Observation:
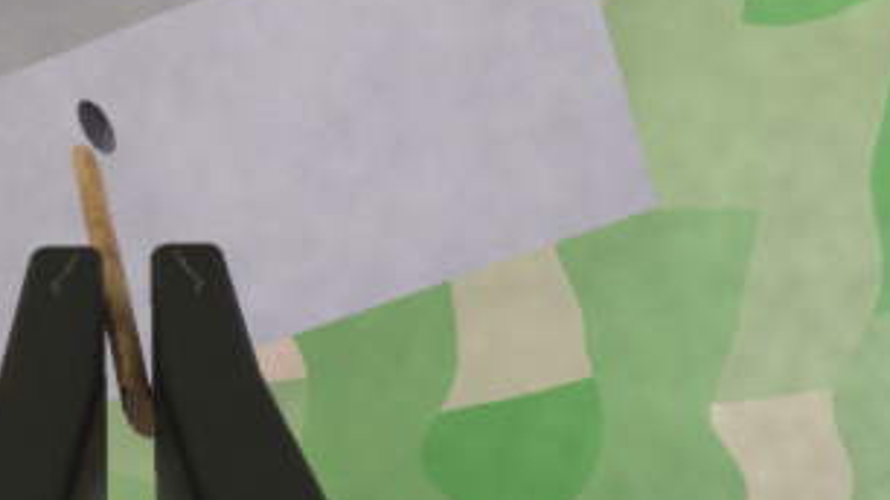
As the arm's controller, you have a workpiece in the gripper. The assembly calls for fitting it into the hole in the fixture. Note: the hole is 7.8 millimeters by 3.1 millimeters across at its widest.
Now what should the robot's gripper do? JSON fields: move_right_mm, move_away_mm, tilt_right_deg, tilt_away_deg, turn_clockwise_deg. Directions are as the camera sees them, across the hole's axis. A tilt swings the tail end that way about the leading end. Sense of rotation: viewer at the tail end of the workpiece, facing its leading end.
{"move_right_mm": 1.3, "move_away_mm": 2.8, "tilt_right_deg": -5, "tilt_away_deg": -3, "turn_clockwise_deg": -8}
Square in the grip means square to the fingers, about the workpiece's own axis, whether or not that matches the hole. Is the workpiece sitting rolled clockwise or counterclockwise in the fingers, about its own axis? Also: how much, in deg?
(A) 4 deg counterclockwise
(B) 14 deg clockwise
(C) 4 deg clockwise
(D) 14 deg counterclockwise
D
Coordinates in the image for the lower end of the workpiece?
(87,169)
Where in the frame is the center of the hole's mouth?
(96,127)
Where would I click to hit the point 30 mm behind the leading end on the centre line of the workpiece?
(133,380)
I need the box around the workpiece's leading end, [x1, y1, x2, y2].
[71, 142, 103, 195]
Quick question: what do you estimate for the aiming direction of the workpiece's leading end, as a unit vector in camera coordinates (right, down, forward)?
[-0.16, -0.62, 0.77]
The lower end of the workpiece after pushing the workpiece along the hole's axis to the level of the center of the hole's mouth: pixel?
(82,106)
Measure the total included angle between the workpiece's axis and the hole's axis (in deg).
5 deg
